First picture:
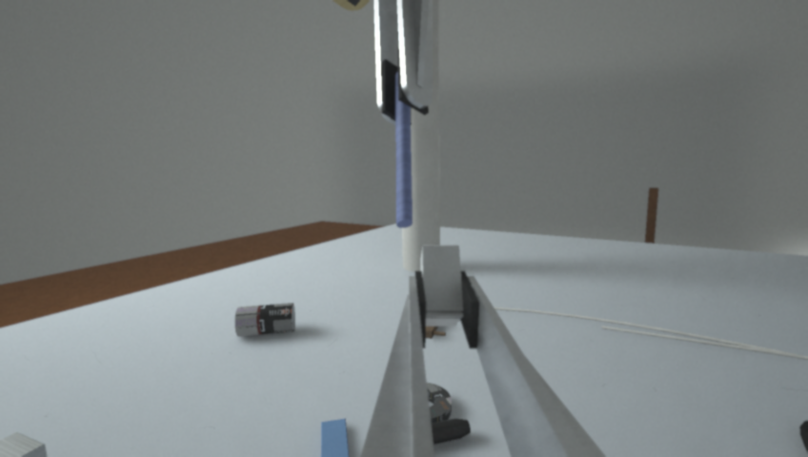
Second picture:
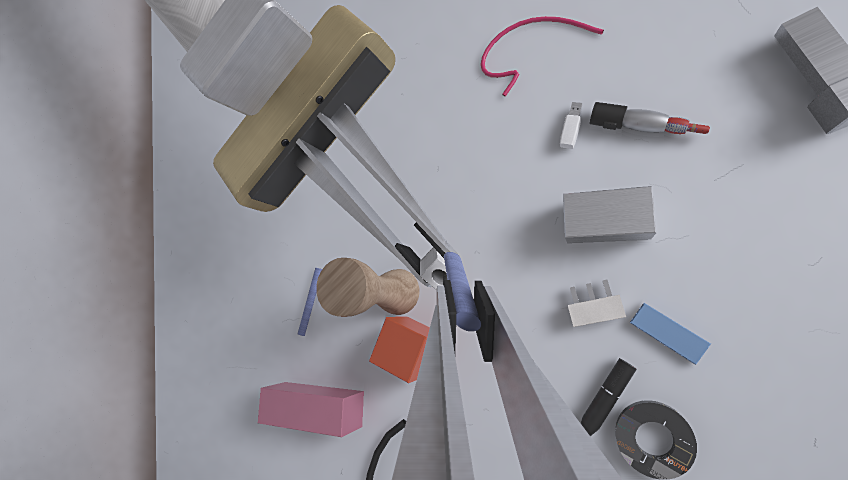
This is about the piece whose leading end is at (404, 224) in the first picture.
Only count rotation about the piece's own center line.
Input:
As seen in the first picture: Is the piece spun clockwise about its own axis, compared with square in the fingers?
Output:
No
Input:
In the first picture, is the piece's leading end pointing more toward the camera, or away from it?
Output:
Toward
